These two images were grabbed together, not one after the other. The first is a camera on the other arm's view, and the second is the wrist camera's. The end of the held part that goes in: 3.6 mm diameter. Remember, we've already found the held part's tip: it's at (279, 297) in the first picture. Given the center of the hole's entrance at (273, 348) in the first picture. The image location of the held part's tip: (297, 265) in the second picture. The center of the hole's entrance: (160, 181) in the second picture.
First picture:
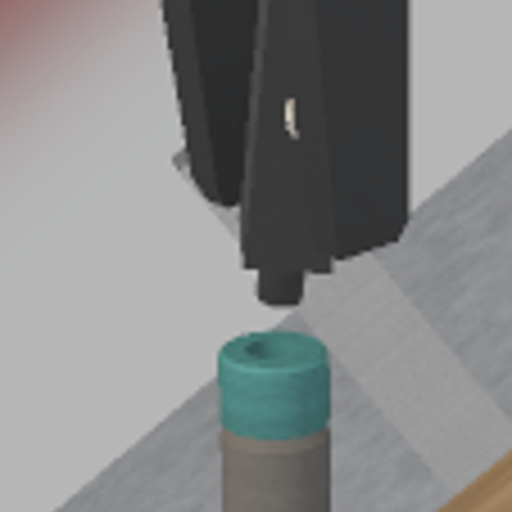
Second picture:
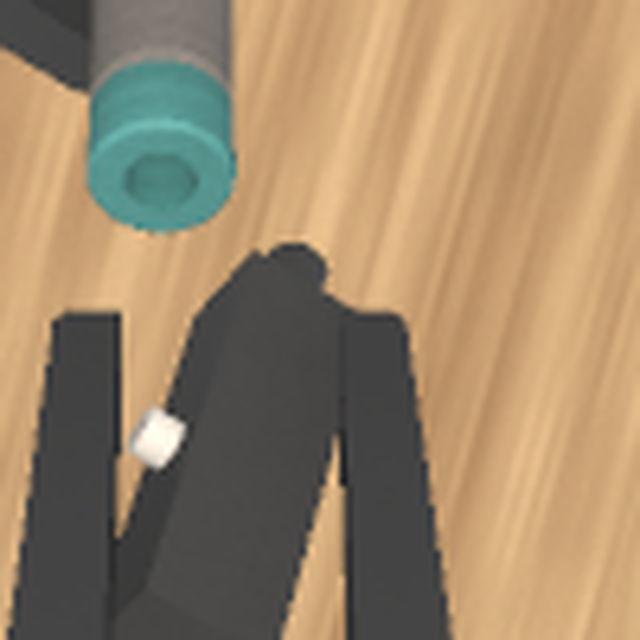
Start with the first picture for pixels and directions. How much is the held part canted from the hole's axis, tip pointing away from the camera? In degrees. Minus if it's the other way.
10
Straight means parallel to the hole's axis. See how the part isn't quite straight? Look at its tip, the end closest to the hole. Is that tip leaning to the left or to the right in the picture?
Left
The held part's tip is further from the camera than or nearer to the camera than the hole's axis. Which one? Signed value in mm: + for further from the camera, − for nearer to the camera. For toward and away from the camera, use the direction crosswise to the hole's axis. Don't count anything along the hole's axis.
9
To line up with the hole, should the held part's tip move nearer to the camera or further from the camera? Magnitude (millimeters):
9 mm nearer
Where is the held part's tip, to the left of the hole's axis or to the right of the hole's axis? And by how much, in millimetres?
1 mm right
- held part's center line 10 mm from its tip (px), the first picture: (291, 181)
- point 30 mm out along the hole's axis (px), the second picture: (153, 579)
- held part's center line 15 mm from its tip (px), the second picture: (242, 447)
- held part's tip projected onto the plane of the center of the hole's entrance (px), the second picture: (297, 259)
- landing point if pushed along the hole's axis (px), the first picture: (279, 303)
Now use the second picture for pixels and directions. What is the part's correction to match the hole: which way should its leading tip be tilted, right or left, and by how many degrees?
Left, 12 degrees
